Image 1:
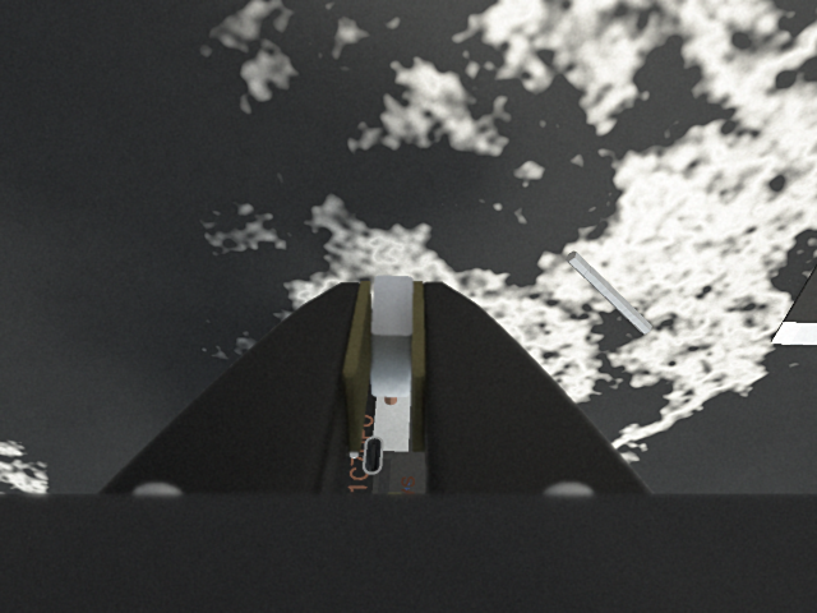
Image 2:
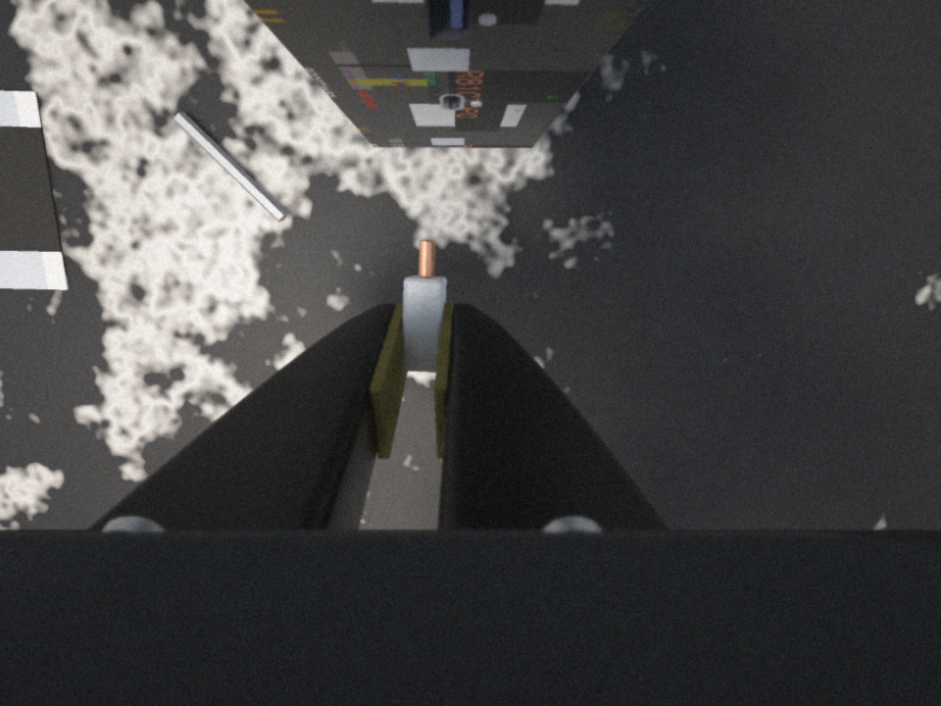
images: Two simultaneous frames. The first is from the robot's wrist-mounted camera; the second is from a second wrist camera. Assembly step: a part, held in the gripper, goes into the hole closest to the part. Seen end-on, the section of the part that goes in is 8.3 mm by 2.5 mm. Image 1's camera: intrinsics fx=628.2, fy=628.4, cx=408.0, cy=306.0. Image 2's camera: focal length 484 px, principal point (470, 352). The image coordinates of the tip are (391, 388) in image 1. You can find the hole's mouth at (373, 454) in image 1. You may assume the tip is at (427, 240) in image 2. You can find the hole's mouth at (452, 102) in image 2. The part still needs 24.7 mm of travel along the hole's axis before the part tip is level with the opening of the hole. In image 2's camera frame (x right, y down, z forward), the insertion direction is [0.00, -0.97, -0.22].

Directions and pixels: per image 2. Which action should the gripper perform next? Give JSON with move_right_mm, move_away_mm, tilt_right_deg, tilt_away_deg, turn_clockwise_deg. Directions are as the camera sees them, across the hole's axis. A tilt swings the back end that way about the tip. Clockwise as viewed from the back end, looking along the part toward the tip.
{"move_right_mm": 5.0, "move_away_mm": 0.4, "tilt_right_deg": 3, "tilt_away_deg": 2, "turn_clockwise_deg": 1}

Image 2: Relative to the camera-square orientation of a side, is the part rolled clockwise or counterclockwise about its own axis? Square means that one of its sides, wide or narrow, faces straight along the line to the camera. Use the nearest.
counterclockwise
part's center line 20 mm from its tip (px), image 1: (392, 321)
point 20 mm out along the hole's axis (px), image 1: (368, 400)
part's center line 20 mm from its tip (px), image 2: (424, 342)
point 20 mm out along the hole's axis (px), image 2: (453, 215)
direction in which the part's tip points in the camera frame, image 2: [0.05, -0.98, -0.19]
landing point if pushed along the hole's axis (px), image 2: (425, 101)
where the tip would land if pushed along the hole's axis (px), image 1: (394, 457)

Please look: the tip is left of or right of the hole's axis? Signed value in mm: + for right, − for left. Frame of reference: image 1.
4.8
